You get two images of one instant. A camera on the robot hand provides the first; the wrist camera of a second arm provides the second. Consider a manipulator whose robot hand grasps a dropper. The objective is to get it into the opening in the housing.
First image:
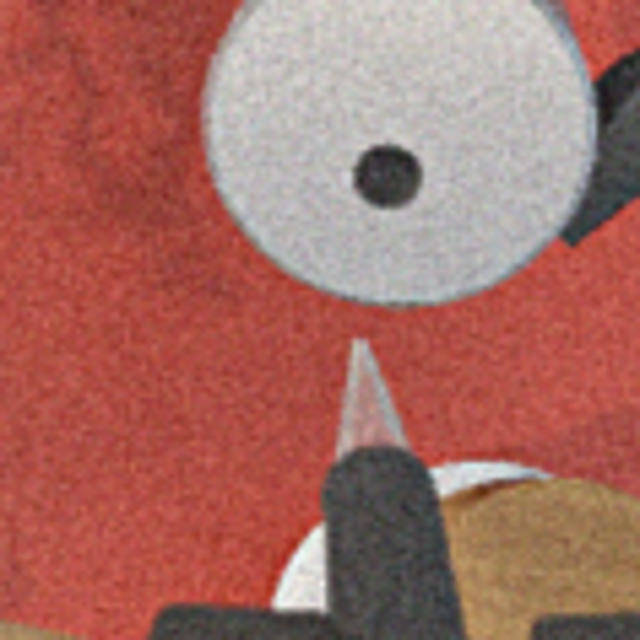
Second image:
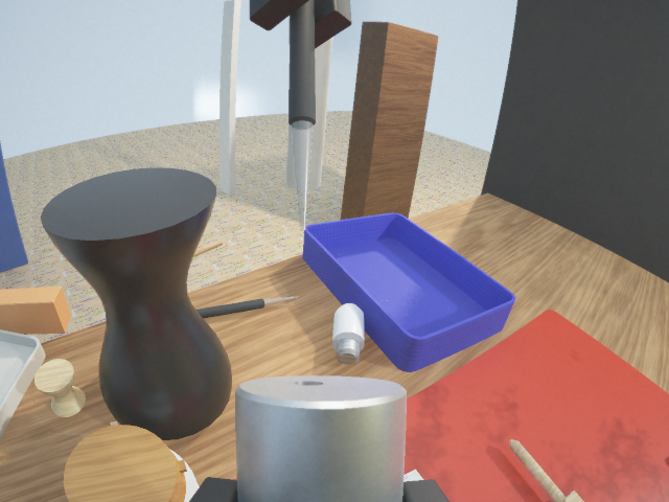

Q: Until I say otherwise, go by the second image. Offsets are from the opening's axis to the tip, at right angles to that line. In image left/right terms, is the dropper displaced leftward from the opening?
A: Yes
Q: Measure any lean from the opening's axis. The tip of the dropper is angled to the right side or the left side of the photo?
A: It is angled to the right side.
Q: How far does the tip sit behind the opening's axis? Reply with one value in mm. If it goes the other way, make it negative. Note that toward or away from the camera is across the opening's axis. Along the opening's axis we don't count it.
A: +3.3
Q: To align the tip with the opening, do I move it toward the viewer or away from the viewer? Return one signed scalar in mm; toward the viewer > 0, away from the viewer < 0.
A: +3.3
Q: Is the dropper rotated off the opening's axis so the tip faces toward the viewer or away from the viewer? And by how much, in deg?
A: 4° away
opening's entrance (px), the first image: (387, 177)
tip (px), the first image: (360, 346)
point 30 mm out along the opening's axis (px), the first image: (376, 276)
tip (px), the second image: (303, 230)
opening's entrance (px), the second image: (308, 383)
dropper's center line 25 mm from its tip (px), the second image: (302, 137)
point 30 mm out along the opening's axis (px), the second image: (310, 255)
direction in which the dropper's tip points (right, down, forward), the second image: [0.03, 0.99, -0.11]
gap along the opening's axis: 36.9 mm
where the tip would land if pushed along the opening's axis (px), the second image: (300, 381)
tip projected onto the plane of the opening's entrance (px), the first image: (377, 212)
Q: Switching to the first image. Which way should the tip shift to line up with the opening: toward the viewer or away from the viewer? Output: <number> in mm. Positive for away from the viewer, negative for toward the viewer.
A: -3.8
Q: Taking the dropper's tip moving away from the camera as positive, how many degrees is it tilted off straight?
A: 2°
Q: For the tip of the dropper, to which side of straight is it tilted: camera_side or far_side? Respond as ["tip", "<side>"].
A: ["tip", "far_side"]
